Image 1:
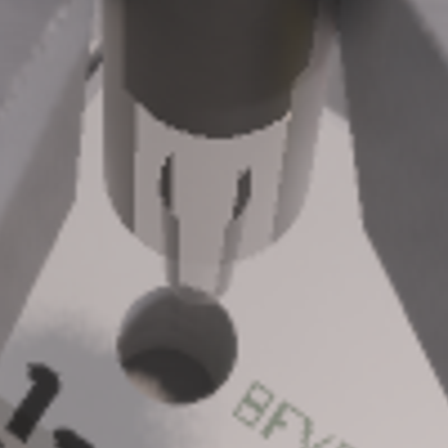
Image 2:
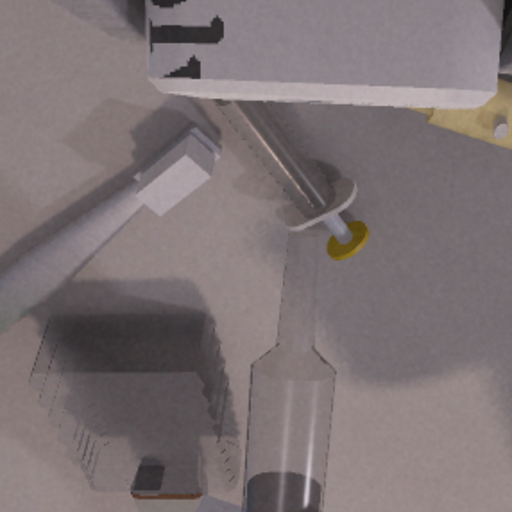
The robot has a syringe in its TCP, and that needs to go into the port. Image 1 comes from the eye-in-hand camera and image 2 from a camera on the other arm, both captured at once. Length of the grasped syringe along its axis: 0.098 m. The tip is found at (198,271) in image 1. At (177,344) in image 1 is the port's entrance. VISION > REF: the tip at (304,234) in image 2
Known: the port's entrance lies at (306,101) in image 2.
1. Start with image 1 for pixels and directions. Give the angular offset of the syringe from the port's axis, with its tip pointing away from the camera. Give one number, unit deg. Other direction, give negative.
-0.8

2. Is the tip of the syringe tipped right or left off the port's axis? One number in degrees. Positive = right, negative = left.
3.2

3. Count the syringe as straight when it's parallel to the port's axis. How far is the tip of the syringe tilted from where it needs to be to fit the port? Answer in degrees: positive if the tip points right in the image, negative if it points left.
+3.2°
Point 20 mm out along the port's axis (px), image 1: (201,250)
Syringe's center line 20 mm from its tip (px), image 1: (208,151)
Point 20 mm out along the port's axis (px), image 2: (302,263)
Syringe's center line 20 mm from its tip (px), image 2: (292,382)
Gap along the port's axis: 16.2 mm
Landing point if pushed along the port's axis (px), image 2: (307,101)
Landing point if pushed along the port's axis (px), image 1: (179,346)
